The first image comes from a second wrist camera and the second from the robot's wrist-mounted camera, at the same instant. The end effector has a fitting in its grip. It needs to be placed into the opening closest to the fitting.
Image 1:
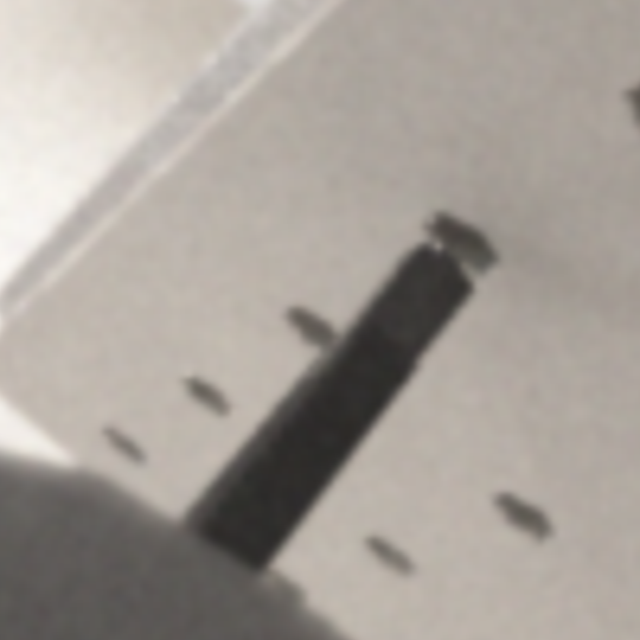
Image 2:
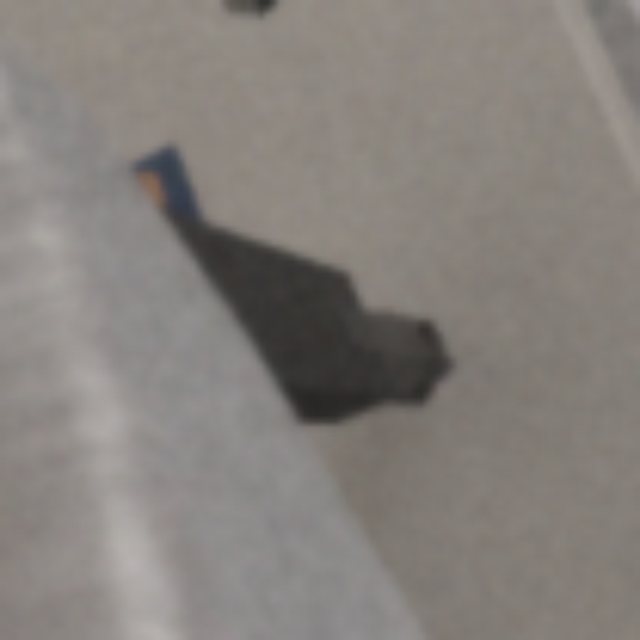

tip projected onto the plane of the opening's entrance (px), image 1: (461, 244)
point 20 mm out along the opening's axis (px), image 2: (185, 321)
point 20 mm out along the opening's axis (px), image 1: (199, 575)
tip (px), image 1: (441, 269)
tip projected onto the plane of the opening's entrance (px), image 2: (405, 359)

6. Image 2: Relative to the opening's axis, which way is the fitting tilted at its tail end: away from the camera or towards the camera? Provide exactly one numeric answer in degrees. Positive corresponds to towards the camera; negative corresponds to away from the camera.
-0.2
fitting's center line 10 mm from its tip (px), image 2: (288, 337)
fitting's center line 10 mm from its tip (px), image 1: (310, 433)
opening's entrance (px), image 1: (462, 245)
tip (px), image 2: (391, 356)
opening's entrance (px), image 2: (403, 359)
